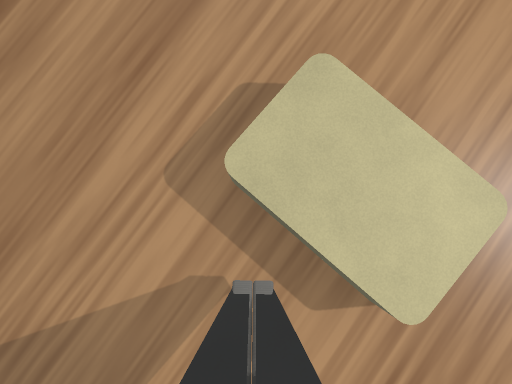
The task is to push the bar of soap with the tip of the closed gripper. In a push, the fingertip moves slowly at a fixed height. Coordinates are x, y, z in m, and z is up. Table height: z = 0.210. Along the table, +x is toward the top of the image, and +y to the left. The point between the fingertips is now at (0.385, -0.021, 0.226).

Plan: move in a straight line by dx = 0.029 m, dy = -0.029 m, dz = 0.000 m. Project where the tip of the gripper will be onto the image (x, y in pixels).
(329, 209)

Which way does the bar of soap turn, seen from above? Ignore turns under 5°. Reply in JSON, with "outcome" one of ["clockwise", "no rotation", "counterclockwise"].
{"outcome": "no rotation"}
